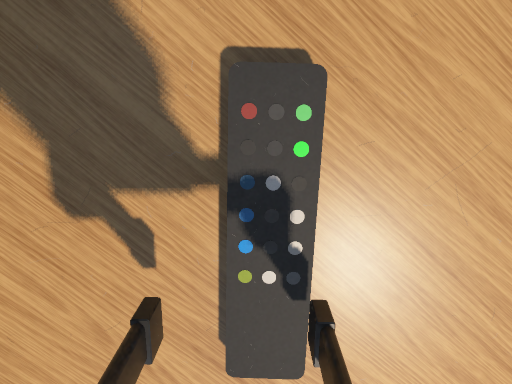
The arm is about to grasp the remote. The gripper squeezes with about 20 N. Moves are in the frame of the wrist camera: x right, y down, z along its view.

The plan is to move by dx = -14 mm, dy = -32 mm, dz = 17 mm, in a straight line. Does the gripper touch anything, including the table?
Yes.

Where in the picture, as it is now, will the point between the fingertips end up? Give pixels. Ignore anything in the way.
[209, 241]

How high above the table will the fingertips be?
12 mm
